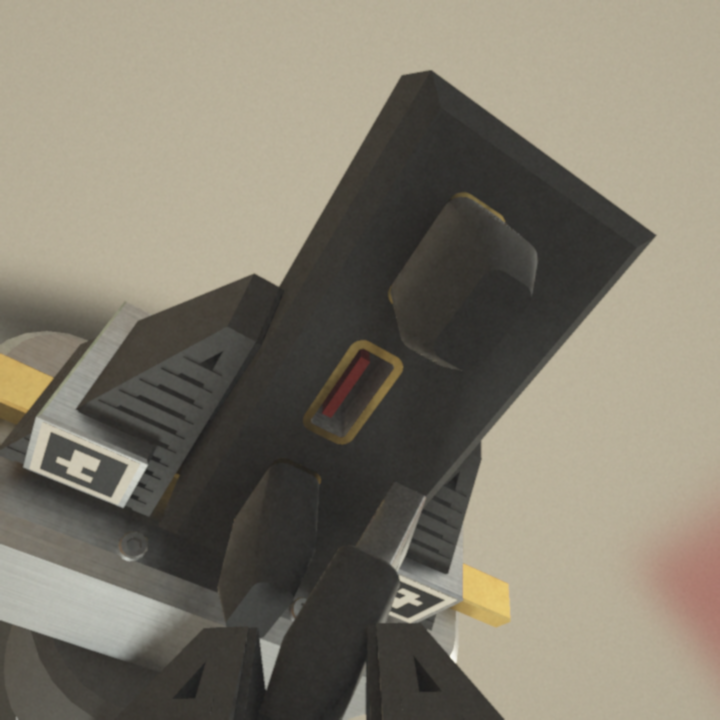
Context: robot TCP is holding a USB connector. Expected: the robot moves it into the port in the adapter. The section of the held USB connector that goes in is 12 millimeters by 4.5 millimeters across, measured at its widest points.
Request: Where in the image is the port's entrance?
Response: (351, 394)
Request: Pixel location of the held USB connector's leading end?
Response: (400, 518)
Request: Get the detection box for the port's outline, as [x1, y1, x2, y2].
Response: [309, 346, 395, 438]
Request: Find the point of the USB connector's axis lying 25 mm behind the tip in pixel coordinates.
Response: (305, 696)
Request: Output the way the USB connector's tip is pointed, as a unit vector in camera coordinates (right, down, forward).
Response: [0.42, -0.45, 0.78]
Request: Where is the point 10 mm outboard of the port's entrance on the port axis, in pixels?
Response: (353, 440)
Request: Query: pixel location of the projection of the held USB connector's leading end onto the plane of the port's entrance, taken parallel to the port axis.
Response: (396, 492)
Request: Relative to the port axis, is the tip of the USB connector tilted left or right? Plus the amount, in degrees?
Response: right, 26.9°
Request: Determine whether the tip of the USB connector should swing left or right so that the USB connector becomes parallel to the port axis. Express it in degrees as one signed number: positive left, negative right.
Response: 26.9
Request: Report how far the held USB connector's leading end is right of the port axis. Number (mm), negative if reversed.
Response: 4.8
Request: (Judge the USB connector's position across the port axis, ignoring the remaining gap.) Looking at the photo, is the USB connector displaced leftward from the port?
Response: No
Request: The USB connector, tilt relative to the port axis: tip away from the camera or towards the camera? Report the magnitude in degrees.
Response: towards, 0.8°
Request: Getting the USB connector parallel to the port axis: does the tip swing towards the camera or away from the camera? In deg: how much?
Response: away, 0.8°
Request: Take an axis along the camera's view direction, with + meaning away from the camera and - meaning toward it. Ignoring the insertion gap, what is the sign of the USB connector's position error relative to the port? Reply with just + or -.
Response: +
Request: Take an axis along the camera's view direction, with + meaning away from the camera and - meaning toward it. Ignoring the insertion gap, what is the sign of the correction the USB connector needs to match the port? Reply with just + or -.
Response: -
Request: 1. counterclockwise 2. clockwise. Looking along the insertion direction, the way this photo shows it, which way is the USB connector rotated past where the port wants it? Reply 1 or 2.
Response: 1
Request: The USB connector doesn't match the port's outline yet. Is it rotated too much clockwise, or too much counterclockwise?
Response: It's rotated too much counterclockwise.
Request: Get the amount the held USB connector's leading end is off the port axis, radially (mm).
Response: 17.1 mm
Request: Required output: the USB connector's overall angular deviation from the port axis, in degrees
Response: 26.9°
